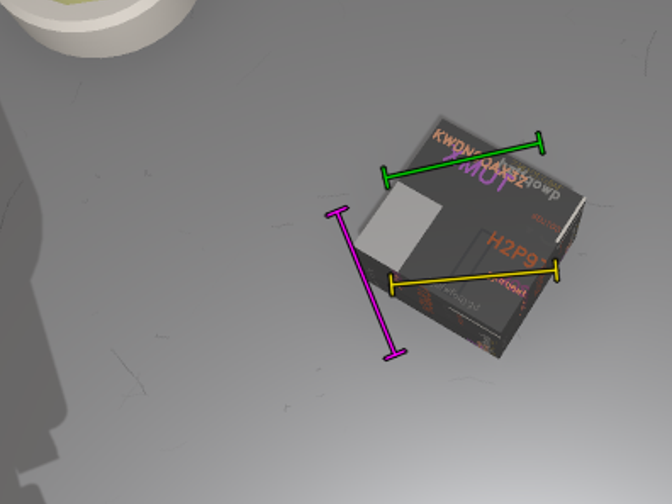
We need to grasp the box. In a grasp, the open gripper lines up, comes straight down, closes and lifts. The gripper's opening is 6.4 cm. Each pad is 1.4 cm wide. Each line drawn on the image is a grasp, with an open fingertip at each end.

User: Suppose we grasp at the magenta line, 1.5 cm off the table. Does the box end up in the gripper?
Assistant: No
